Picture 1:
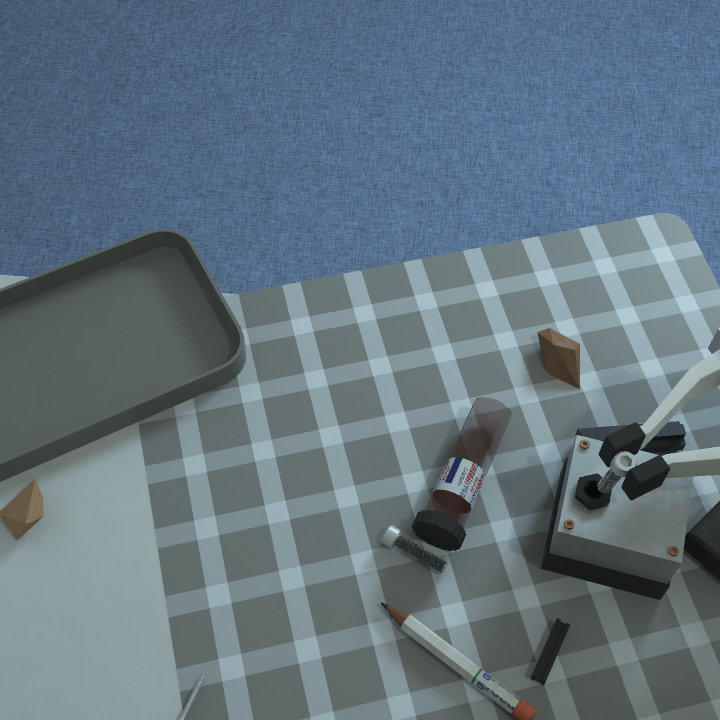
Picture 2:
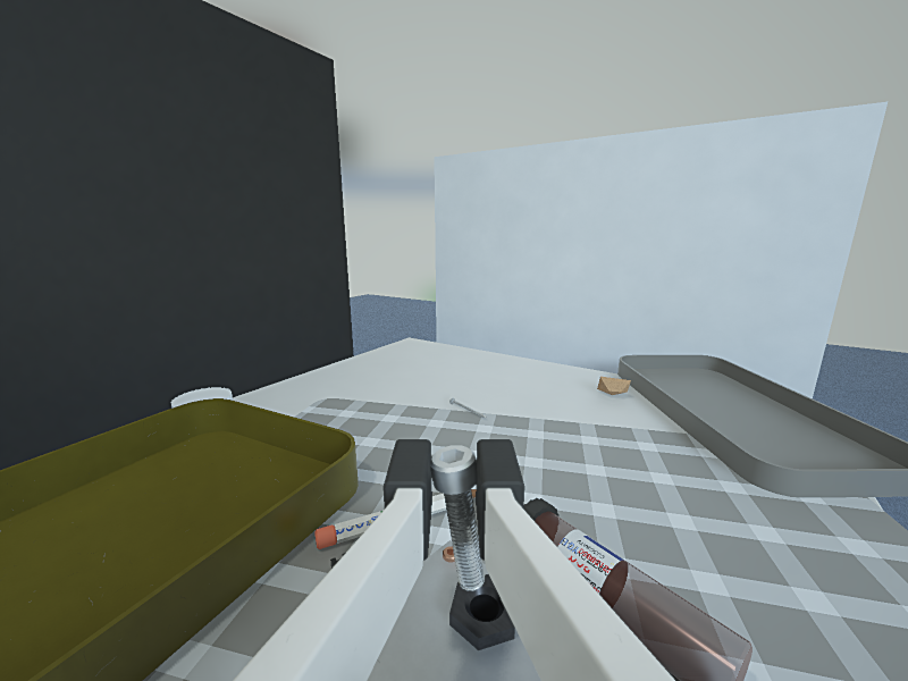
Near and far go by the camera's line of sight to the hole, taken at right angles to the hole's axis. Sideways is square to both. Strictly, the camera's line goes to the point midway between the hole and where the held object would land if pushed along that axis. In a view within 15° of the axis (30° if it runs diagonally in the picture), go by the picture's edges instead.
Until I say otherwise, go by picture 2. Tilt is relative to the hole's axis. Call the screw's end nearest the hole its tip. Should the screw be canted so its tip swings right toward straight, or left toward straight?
Left

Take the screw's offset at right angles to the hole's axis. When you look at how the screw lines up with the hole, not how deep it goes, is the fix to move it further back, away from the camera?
Yes

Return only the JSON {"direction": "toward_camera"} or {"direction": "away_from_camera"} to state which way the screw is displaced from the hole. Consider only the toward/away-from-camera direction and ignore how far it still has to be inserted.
{"direction": "toward_camera"}

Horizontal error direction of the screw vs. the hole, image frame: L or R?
L
